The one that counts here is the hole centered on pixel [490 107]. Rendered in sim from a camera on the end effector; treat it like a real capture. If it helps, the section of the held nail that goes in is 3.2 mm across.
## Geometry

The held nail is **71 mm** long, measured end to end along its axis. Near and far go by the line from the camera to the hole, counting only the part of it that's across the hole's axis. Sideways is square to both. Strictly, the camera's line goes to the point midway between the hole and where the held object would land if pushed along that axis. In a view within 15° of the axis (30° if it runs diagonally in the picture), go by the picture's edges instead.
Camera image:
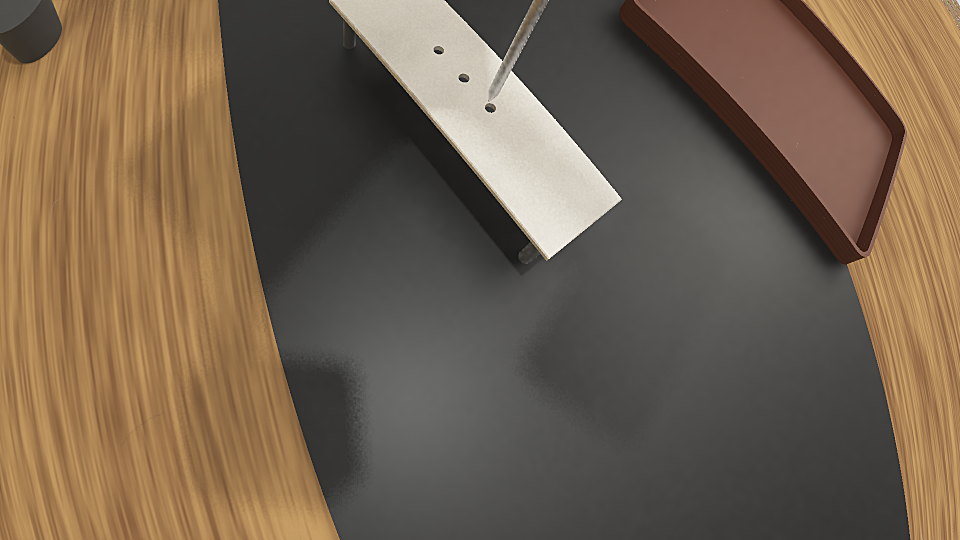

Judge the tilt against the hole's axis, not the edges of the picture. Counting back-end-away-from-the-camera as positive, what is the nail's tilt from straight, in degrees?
4 degrees
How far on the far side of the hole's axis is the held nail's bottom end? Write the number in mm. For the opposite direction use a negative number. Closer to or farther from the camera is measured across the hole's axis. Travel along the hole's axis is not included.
-6.1
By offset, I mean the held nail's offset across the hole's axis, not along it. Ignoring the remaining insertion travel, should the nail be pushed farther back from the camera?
Yes.
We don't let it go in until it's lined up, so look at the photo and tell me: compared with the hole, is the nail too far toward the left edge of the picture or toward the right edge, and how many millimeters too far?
Toward the left edge, 1.3 mm
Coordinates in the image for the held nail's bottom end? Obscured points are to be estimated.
(489, 101)
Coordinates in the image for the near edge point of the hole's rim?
(488, 112)
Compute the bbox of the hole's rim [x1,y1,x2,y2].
[484, 103, 496, 112]
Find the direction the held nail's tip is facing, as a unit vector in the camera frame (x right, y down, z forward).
[-0.27, 0.30, 0.91]
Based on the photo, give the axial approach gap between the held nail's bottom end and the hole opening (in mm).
11.3
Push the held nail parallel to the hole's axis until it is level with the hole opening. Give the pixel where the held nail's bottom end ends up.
(480, 120)
